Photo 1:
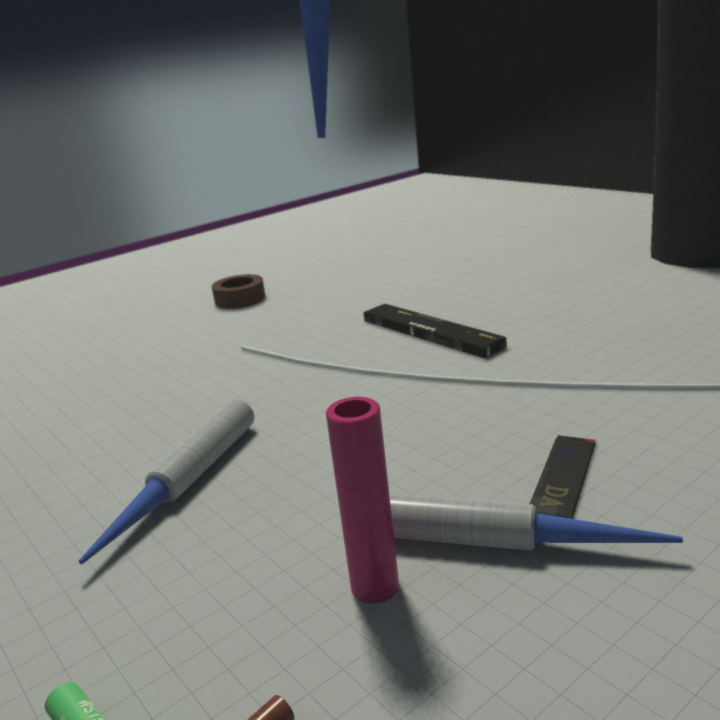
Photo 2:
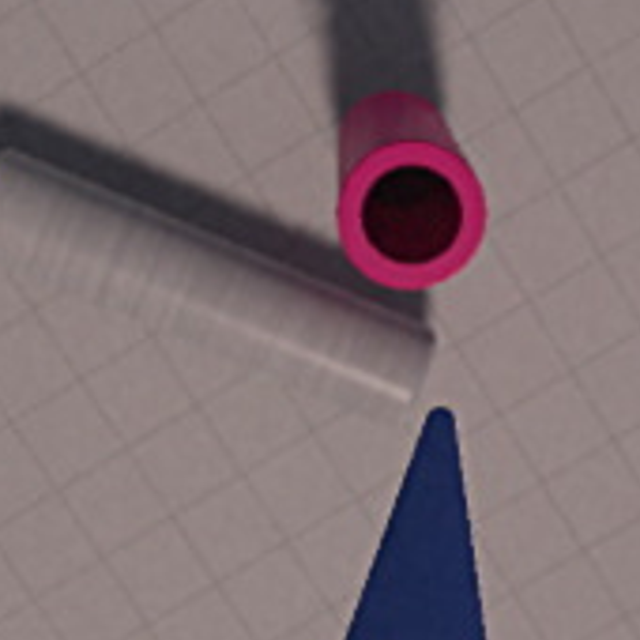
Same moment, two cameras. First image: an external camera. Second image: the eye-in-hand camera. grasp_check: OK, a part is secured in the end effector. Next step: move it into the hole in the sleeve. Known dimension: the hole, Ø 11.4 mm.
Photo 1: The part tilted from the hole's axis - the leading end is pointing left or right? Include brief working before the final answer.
Leading end at [321, 138]
20 mm back along its center line: [317, 56]
If it were straight, that would be at [311, 56]
The difference has a component of 6.3 px right
At about 3.91 px/mm, that's 6.3 / 3.91 = 1.6 mm
Its back end leans asin(1.6 / 20) = 5° that way, so its leading end points left
Final answer: Left
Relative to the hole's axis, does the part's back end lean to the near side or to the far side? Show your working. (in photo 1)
If it were straight, the part would be seen about 83° from end-on
It's seen about 92° from end-on
Its back end leans 92 - 83 = 9° to the far side, so its leading end points to the near side
Final answer: Far side
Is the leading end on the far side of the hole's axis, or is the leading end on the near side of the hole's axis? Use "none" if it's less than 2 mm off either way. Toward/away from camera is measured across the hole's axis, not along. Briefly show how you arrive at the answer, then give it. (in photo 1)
Leading end at [321, 138], hole at [352, 408]
Gap along the axis ≈ 79.5 mm
Pushed straight in, it lands at [354, 403]
Its miss has a component of 4.5 px to the far side
Scale that way ≈ 1.5 px/mm
Offset = 4.5 / 1.5 = 3.0 mm
Final answer: Far side
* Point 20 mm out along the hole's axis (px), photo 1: [345, 348]
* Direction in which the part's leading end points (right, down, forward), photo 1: [0.03, 0.96, 0.27]
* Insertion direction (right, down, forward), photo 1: [0.11, 0.91, 0.40]
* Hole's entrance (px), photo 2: [411, 215]
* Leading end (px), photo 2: [440, 419]
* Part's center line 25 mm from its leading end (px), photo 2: [423, 583]
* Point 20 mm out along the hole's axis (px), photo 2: [419, 243]
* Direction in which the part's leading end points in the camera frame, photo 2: [0.09, -0.34, 0.94]
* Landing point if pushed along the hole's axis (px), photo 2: [402, 241]
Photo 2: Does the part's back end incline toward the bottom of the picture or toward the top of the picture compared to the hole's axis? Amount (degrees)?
Down, 8°
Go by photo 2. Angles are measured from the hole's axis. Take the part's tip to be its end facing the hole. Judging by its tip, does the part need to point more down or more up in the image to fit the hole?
down
